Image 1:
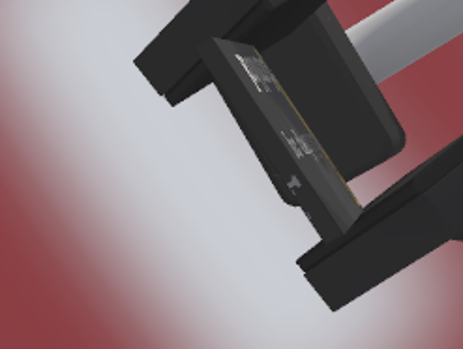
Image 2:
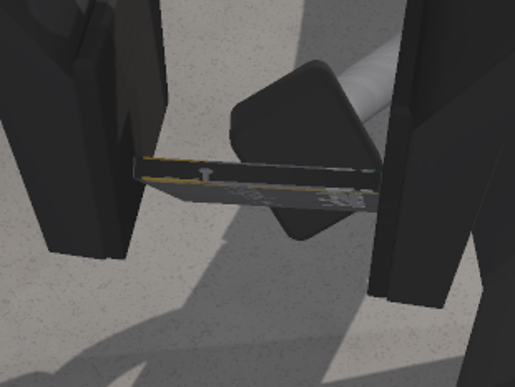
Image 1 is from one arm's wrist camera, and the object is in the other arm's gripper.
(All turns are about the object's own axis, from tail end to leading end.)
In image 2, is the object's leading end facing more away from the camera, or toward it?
away

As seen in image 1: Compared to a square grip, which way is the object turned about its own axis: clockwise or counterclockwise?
clockwise
